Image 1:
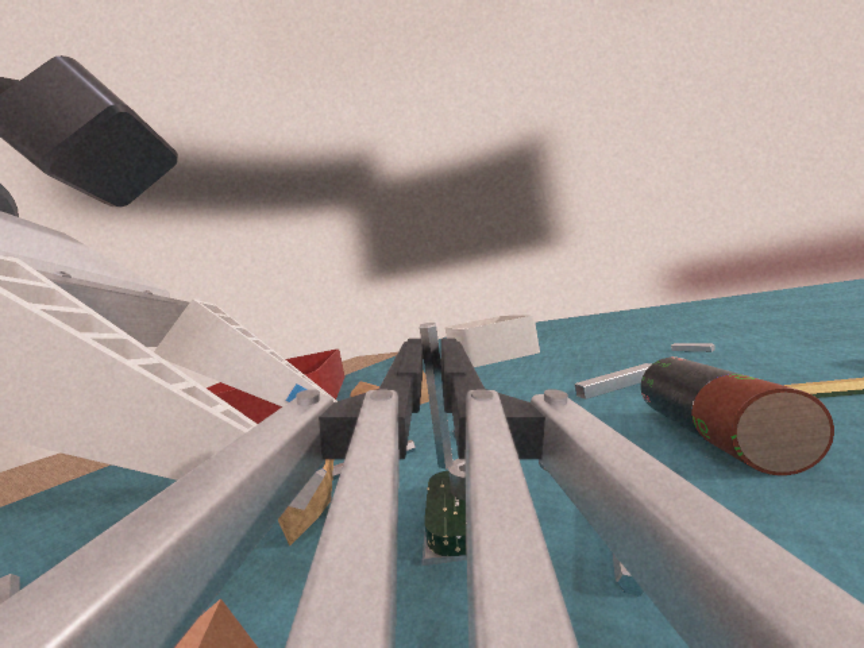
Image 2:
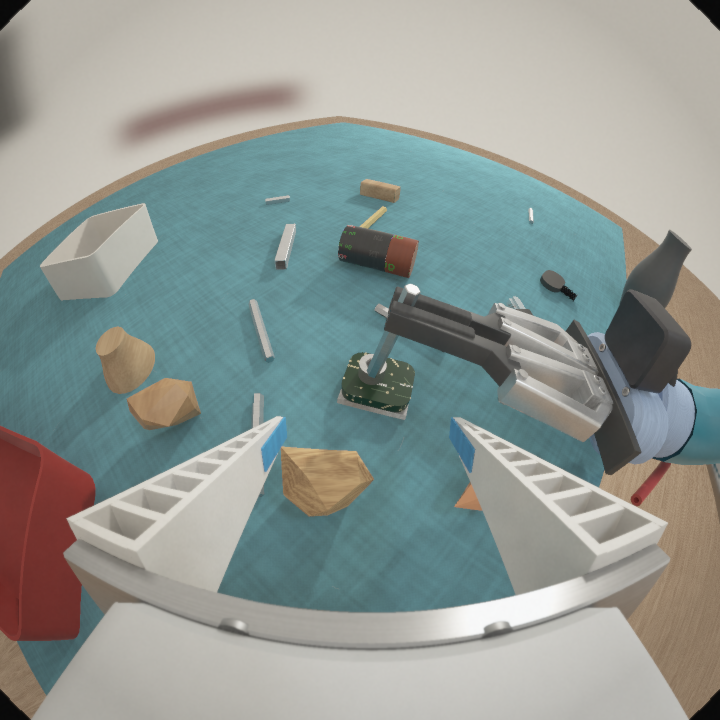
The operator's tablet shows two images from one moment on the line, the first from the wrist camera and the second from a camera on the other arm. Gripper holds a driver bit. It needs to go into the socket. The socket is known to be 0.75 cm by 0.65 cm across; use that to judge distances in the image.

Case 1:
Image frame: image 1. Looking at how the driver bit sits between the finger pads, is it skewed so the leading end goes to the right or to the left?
Right
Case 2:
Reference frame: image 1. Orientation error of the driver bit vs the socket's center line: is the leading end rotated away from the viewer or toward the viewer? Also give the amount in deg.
Away, 11°
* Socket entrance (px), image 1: [467, 466]
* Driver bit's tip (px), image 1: [445, 464]
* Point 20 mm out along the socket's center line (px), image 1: [462, 418]
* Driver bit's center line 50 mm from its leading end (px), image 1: [430, 347]
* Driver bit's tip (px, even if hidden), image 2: [372, 373]
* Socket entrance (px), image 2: [373, 363]
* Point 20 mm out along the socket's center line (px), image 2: [377, 338]
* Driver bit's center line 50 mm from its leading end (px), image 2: [405, 304]
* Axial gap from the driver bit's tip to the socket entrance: 2.4 mm
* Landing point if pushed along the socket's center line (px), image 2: [372, 375]
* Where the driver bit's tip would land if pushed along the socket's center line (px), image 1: [446, 470]
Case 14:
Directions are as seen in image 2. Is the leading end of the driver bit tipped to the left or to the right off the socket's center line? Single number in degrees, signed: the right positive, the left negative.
-10
